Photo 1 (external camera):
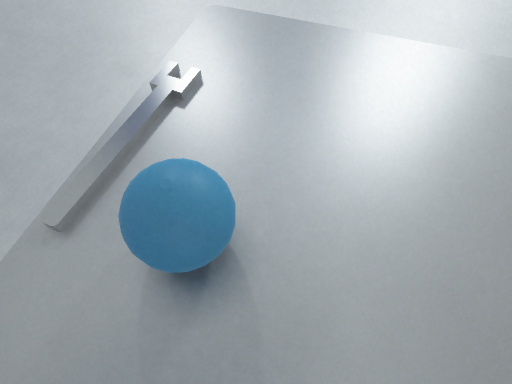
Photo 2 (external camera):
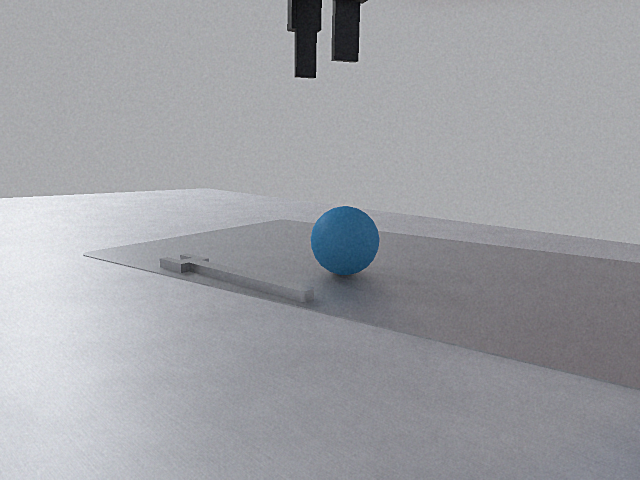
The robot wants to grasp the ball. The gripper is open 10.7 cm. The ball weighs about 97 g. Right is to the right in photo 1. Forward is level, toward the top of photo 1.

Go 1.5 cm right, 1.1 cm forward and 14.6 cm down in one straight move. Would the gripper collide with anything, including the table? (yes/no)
yes
